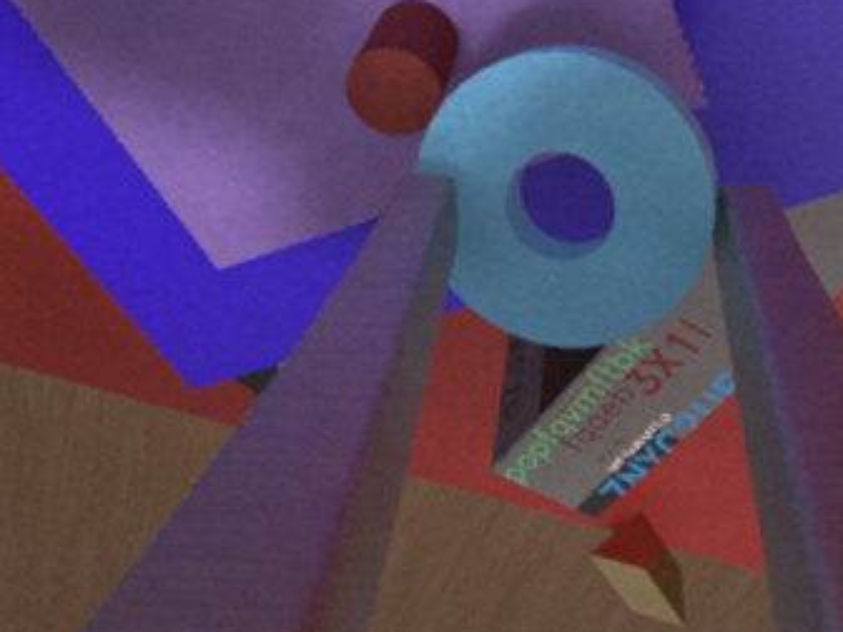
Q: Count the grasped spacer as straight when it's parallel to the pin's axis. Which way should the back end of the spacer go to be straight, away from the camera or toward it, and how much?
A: Away from the camera, 12 degrees.
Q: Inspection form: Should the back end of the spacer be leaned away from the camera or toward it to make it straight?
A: The back end should be leaned 12° away from the camera.
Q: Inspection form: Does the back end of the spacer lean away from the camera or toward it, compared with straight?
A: The back end leans 12° toward the camera.
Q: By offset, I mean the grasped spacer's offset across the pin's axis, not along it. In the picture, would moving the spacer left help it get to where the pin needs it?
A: Yes
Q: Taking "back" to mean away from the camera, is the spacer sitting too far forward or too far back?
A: too far back
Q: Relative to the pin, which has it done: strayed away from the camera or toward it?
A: away
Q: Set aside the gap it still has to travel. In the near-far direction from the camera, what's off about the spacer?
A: It's too far from the camera.
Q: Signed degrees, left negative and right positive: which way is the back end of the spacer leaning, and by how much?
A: -15°
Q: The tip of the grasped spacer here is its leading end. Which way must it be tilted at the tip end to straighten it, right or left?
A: left
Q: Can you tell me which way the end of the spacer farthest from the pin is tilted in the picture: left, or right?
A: Left
